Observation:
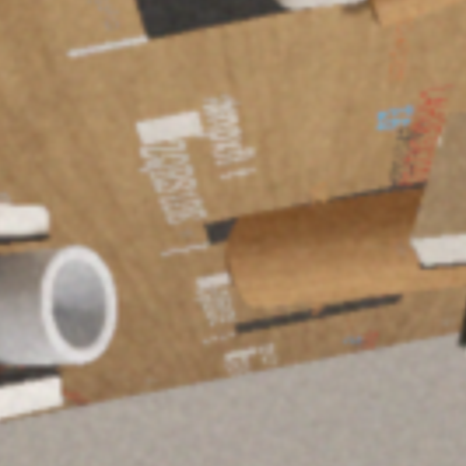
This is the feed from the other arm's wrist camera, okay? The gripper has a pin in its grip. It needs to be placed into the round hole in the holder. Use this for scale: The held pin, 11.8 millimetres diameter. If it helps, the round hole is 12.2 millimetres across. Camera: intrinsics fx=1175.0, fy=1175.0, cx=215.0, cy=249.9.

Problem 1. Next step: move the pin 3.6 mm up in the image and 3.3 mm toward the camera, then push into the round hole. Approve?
Not yet. That move goes the wrong way. Shift the pin 3.6 mm down in the image and 3.3 mm toward the camera. Then slide it straight in.
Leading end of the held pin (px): (240, 261)
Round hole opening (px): (82, 303)
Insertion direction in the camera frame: [-0.84, 0.09, 0.53]
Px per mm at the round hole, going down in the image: 7.5
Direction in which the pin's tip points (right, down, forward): [-0.85, 0.11, 0.52]
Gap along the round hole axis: 23.2 mm
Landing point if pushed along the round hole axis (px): (94, 275)
